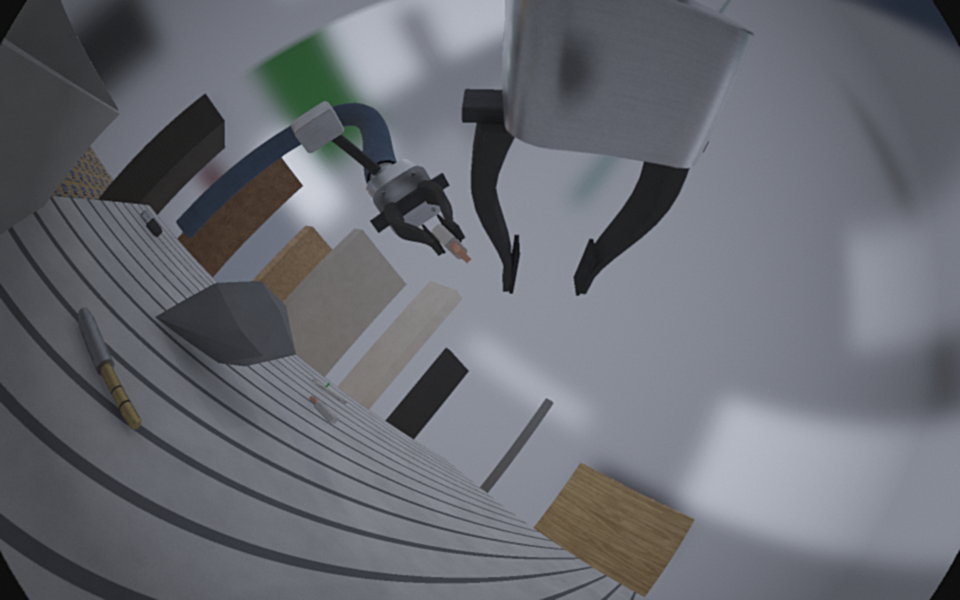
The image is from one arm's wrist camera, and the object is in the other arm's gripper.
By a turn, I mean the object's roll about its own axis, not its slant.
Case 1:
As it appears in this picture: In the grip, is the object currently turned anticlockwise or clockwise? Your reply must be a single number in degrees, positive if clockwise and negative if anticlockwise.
-12.9
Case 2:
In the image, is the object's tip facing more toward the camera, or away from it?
Toward
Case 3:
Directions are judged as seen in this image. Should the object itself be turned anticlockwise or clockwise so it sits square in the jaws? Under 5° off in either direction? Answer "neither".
Clockwise
